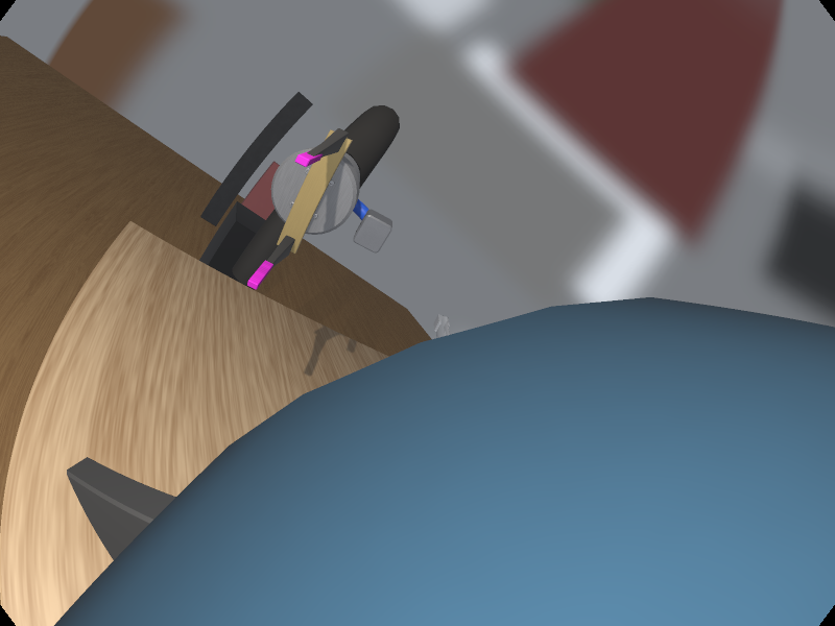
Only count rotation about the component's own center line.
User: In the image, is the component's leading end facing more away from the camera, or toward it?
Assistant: Away
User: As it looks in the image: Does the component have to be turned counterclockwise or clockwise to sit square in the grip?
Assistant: Counterclockwise
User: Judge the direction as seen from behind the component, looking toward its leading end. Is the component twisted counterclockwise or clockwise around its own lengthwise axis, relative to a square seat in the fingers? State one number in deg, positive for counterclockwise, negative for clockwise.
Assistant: -23
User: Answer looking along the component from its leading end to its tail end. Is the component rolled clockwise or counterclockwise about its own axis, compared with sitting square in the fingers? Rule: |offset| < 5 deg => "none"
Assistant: Counterclockwise
